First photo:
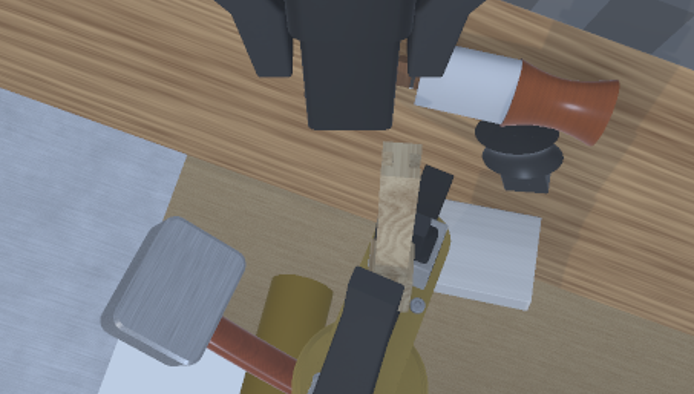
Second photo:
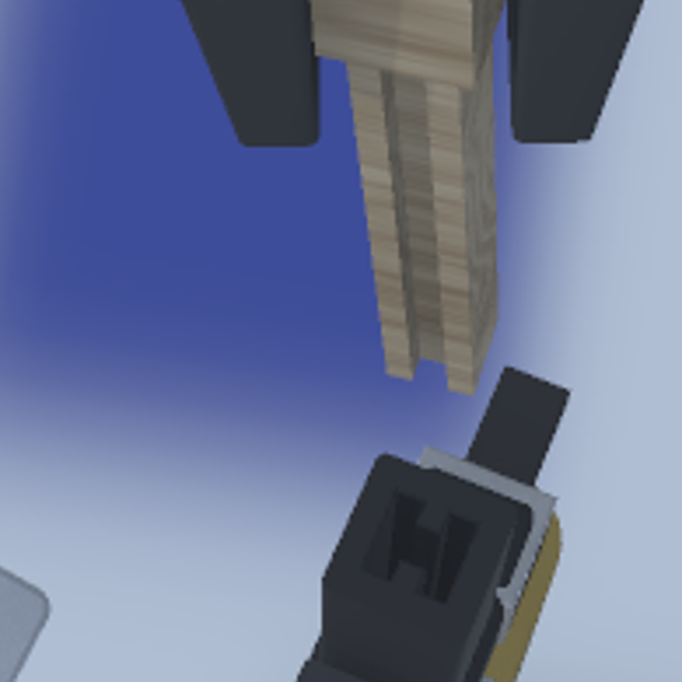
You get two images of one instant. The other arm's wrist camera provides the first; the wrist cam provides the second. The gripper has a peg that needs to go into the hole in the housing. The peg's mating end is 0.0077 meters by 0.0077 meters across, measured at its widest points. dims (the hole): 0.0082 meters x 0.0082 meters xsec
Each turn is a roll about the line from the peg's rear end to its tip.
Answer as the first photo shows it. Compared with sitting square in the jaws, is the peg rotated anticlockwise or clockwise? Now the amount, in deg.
anticlockwise, 18°
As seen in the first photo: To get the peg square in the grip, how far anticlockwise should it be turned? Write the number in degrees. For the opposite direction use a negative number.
-18
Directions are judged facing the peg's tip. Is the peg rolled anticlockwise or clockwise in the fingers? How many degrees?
anticlockwise, 18°
